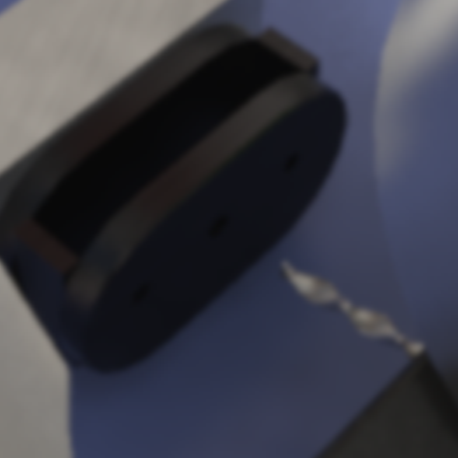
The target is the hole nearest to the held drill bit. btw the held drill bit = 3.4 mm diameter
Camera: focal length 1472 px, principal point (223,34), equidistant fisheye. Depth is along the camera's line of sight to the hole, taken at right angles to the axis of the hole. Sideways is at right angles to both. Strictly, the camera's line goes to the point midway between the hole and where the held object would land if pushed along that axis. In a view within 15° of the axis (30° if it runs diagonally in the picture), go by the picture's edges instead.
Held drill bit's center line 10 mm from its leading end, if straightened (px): (342,314)
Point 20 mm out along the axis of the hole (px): (332,312)
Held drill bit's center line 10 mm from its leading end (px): (347,308)
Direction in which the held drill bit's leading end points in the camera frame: [-0.80, -0.44, 0.41]
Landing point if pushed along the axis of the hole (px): (217,219)
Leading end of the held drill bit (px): (283,269)
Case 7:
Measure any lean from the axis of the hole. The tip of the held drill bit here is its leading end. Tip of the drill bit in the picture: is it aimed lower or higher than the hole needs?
lower
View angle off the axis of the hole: 67°
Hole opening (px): (218,226)
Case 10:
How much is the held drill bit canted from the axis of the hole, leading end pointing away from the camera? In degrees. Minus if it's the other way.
-2
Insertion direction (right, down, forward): [-0.73, -0.50, 0.46]
